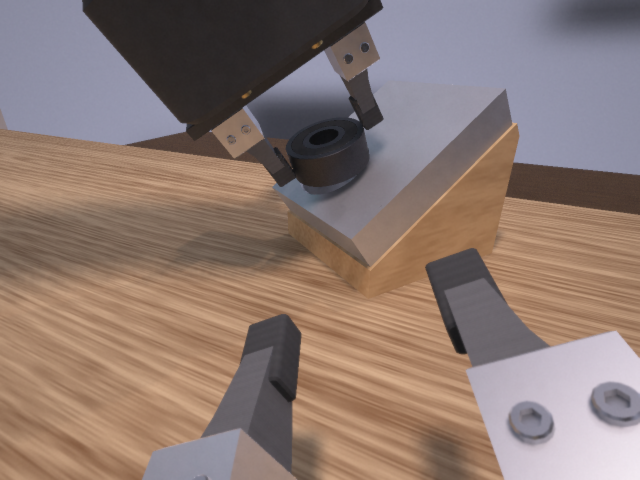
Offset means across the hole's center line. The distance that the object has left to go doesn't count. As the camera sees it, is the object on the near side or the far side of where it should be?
the near side

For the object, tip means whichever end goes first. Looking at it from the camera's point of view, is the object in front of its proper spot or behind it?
front

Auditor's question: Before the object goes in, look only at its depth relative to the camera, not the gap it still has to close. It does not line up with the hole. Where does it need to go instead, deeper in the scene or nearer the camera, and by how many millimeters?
Deeper in the scene, 8 mm

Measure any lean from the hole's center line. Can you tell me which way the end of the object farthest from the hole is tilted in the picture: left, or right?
Right

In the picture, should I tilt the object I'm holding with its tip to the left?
No
